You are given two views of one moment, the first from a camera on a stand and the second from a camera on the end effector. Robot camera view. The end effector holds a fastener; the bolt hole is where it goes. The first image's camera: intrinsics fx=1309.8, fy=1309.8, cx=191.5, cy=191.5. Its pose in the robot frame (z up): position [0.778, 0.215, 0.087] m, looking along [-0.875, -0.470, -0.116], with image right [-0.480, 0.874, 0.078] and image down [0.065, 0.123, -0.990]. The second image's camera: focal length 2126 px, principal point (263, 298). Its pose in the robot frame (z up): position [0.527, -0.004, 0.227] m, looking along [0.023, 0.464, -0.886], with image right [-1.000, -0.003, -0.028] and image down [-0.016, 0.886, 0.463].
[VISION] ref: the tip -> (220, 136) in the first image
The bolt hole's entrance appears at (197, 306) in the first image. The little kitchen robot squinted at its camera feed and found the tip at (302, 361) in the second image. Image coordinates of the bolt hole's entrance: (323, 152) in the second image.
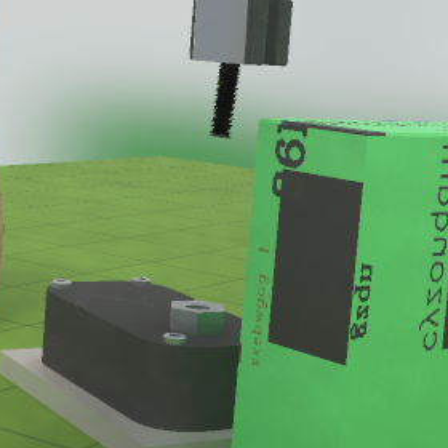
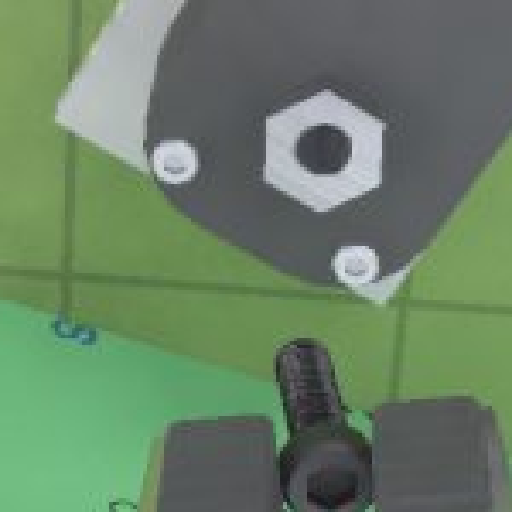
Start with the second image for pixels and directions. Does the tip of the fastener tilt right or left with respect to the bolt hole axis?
Left

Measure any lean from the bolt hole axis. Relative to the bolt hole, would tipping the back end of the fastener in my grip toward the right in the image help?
No

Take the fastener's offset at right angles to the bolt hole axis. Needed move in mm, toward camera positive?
3.0 mm
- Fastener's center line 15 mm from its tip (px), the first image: (229, 67)
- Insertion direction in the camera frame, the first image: [-0.08, 0.99, 0.12]
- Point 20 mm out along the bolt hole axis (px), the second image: (323, 238)
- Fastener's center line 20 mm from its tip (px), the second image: (331, 487)
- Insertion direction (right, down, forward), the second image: [0.03, -0.46, 0.89]
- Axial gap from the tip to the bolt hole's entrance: 38.0 mm
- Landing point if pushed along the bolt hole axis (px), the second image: (306, 179)
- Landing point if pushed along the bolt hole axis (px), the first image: (206, 309)
